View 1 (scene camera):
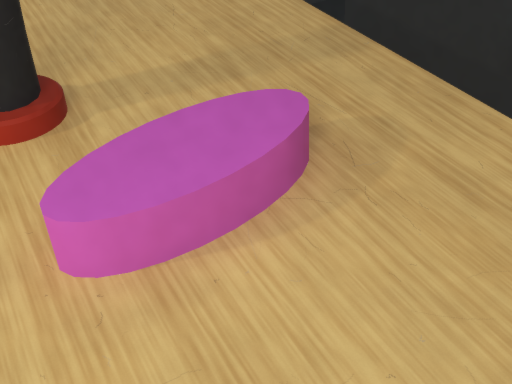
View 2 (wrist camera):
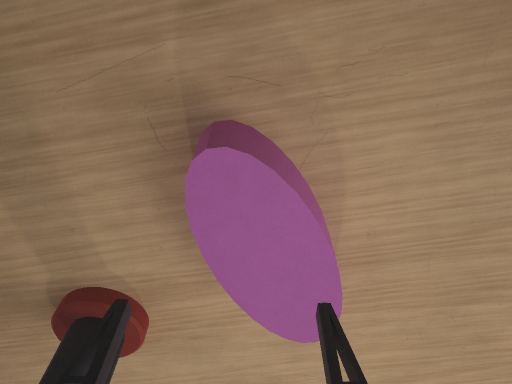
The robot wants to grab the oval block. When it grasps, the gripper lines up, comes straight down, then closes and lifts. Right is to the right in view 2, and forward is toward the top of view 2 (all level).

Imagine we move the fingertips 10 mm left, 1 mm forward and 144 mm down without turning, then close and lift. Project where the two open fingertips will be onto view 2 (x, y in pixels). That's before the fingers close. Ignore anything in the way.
(183, 128) and (272, 130)

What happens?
It slips out as the fingers close.

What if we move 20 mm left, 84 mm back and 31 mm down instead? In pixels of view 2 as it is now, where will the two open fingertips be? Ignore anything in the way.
(143, 361) and (255, 363)

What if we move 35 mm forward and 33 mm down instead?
(140, 161) and (313, 164)

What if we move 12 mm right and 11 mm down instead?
(175, 279) and (347, 282)

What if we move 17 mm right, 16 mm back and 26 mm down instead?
(198, 279) and (344, 282)

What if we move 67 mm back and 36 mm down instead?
(178, 333) and (294, 335)

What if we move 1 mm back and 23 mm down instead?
(150, 259) and (308, 262)

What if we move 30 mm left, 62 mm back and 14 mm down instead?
(102, 369) and (233, 371)
